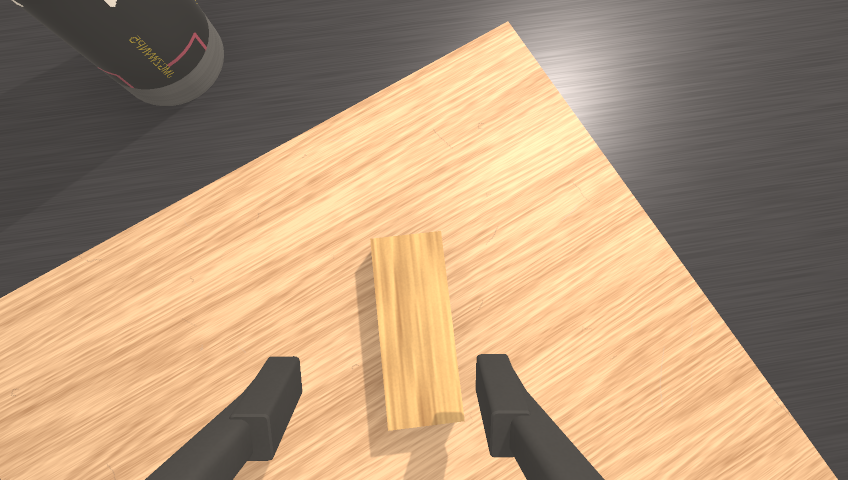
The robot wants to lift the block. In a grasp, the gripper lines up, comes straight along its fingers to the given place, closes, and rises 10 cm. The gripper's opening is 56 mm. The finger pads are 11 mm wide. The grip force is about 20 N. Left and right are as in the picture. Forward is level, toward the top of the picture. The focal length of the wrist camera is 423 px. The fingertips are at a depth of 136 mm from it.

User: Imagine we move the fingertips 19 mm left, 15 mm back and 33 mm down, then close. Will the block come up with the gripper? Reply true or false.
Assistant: false

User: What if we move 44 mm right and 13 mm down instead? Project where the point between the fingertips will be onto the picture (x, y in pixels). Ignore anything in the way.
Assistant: (515, 369)

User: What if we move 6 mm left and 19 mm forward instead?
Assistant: (371, 315)

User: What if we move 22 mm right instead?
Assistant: (456, 374)

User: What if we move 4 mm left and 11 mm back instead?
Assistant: (375, 409)

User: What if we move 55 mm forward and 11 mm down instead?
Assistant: (393, 216)

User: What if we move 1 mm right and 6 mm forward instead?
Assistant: (391, 356)
